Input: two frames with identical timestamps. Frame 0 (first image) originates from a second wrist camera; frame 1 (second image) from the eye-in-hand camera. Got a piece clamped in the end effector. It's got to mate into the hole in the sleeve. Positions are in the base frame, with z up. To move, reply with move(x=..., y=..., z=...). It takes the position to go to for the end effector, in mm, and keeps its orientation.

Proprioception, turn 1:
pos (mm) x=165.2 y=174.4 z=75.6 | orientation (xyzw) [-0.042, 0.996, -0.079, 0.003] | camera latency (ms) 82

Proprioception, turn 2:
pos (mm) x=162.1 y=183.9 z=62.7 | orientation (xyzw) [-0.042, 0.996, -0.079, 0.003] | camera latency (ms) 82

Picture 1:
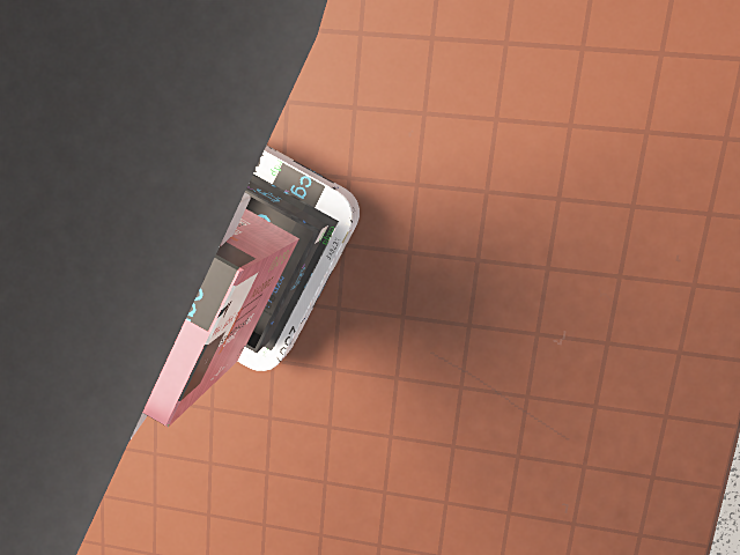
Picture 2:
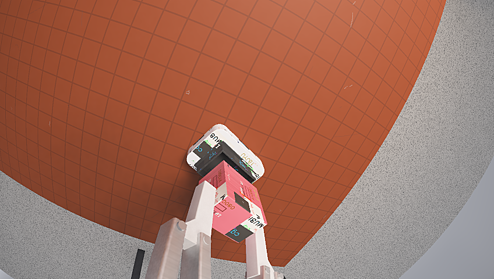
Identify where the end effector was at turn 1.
x=165.2 y=174.4 z=75.6

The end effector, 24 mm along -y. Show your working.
Now at x=162.1 y=183.9 z=62.7
Move by x=0.0 y=-24.0 z=0.0
x: 162.1 + 0.0 = 162.1
y: 183.9 - 24.0 = 159.9
z: 62.7 + 0.0 = 62.7
Final answer: move(x=162.1, y=159.9, z=62.7)

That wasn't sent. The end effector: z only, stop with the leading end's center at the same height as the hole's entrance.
move(x=162.1, y=183.9, z=51.3)

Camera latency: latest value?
82 ms
